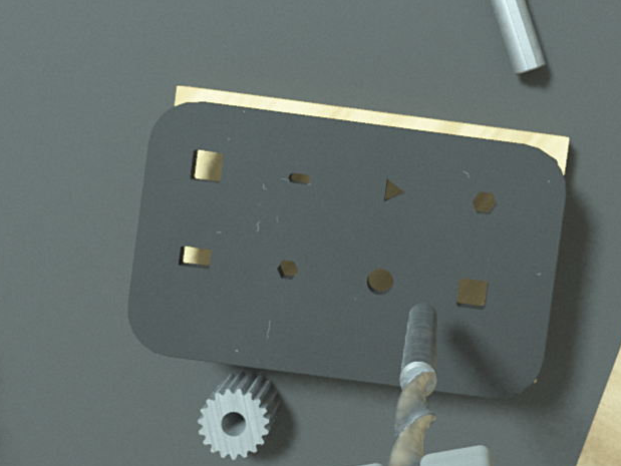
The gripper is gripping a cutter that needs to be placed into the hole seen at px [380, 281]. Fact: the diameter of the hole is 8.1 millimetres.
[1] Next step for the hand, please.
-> Move the cutter 14.4 mm left and 0.9 mm toward the camera. Then push it straight in.
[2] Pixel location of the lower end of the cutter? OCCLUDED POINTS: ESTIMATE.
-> (423, 316)
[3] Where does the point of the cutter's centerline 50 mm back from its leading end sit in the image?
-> (417, 393)
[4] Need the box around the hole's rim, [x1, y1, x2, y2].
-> [366, 268, 393, 295]
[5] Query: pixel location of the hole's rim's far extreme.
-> (377, 294)
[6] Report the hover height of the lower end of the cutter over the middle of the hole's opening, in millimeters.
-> 20.3 mm
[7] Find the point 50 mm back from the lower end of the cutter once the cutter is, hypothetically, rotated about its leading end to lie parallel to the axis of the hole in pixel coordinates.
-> (415, 394)
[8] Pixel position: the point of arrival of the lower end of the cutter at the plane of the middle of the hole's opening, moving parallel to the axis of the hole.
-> (425, 295)
